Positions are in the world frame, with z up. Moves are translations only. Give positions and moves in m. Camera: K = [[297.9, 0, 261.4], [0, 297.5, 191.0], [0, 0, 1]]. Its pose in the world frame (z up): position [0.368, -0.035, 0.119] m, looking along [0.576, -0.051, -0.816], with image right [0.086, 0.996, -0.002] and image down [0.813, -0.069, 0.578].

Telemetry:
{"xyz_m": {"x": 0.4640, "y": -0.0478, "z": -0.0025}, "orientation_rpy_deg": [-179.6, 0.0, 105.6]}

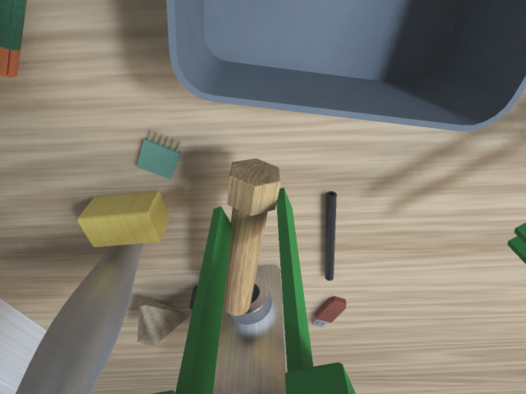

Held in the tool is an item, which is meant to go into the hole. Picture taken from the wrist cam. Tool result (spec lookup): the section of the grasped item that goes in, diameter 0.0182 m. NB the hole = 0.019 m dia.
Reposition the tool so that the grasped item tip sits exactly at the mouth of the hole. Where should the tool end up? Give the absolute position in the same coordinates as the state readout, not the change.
{"x": 0.4705, "y": -0.0422, "z": -0.0159}
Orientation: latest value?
[-179.6, 0.0, 105.6]
